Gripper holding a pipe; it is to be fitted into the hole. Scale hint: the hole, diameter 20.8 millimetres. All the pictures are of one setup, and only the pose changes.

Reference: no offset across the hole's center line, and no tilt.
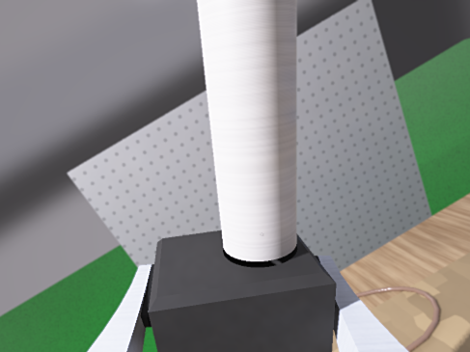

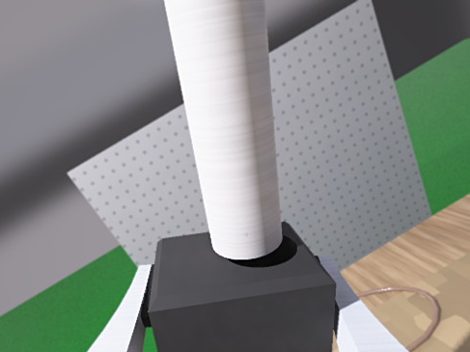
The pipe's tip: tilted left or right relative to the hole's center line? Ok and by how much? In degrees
3° right
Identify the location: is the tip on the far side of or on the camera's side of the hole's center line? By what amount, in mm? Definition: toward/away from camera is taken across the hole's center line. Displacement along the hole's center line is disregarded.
3.3 mm to the far side
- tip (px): [246, 239]
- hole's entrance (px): [259, 248]
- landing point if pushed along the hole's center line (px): [247, 243]
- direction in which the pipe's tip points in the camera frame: [0.15, 0.86, 0.48]

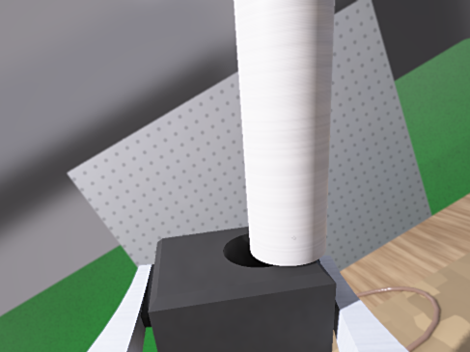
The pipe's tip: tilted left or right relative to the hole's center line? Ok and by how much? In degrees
0°
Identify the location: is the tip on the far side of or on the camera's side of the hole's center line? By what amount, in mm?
0.9 mm to the camera's side
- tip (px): [287, 247]
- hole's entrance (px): [259, 248]
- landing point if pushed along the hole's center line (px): [287, 249]
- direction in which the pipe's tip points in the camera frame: [0.09, 0.92, 0.39]

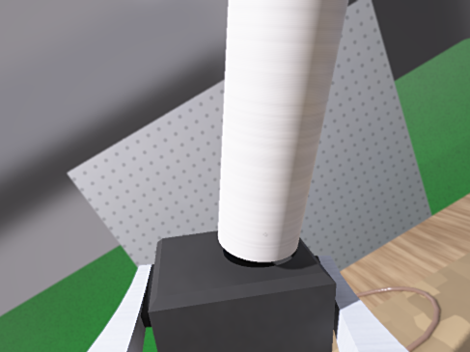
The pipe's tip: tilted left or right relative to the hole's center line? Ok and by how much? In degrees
9° left
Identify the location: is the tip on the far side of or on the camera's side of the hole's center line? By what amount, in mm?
6.7 mm to the camera's side
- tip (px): [257, 237]
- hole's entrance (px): [259, 248]
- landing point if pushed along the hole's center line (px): [259, 260]
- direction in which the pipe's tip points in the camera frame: [-0.04, 0.84, 0.54]

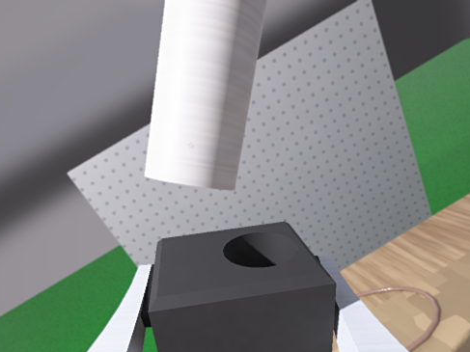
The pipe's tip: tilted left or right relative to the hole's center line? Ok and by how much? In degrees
15° left
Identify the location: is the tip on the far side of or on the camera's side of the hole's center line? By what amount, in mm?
9.9 mm to the camera's side
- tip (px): [190, 182]
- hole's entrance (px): [259, 248]
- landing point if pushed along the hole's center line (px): [203, 272]
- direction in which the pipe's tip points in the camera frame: [-0.16, 0.97, 0.18]
